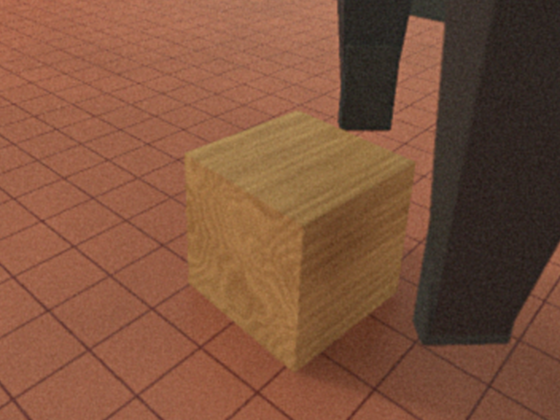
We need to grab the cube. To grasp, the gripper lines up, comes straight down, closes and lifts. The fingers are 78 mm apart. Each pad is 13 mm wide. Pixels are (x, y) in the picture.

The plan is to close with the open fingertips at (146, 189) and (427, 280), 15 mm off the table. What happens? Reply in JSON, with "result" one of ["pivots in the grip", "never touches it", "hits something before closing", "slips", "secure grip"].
{"result": "secure grip"}
